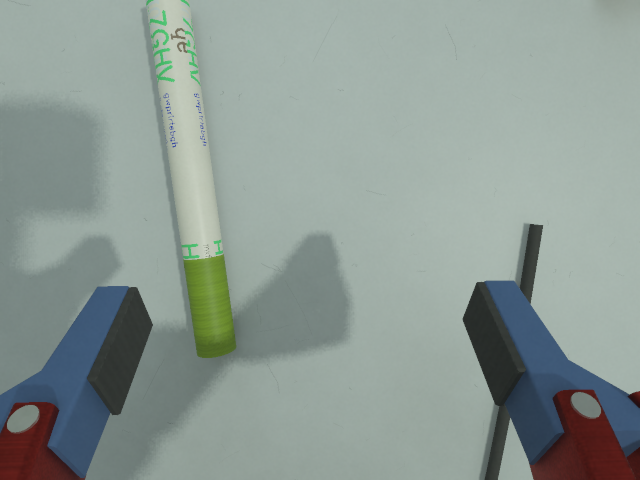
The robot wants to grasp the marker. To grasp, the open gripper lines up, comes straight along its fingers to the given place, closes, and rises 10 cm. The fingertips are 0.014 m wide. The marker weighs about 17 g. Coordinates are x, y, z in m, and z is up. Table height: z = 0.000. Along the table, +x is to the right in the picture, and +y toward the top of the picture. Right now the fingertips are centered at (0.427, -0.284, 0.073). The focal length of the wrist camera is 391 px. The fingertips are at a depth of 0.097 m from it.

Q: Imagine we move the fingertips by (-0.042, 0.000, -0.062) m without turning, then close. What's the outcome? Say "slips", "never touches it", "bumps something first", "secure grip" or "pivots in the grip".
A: secure grip

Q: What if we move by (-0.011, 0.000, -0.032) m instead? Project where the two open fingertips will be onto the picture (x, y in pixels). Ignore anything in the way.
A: (152, 280) and (396, 277)

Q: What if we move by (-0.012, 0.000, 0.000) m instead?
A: (96, 306) and (421, 300)

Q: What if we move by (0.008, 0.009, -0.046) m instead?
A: (218, 248) and (439, 246)

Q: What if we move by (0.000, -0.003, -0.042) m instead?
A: (195, 284) and (420, 280)
